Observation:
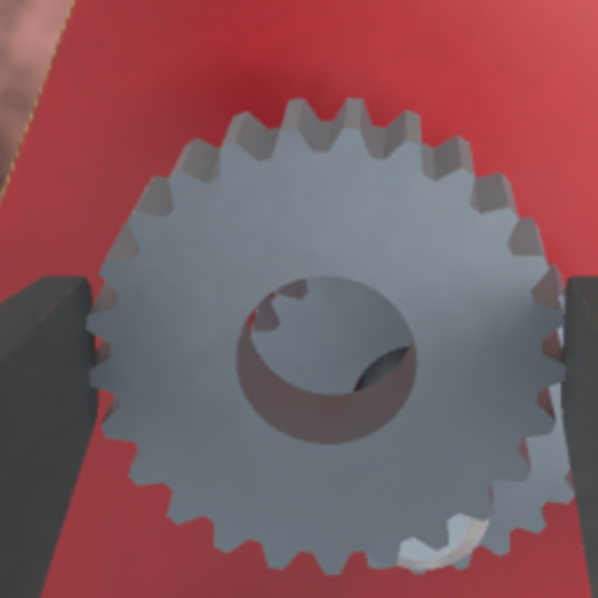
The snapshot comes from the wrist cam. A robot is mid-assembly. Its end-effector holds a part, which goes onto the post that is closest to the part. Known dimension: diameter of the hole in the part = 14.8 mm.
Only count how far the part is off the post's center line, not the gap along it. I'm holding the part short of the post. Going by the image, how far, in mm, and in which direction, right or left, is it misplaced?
8.7 mm, left

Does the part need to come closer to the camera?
No.
